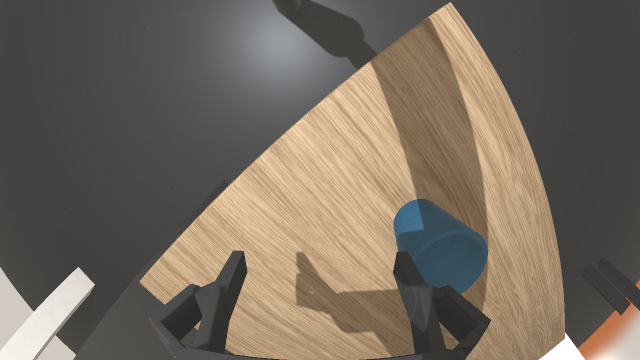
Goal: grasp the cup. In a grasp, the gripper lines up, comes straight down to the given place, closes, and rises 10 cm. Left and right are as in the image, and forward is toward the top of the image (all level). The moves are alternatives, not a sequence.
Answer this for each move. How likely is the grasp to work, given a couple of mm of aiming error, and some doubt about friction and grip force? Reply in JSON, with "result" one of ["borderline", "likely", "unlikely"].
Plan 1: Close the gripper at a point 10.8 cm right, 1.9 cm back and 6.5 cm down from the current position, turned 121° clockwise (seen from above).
{"result": "likely"}
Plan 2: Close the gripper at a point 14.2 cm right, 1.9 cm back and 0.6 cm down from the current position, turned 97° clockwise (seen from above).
{"result": "unlikely"}
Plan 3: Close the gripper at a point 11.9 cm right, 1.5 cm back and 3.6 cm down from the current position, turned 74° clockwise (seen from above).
{"result": "likely"}
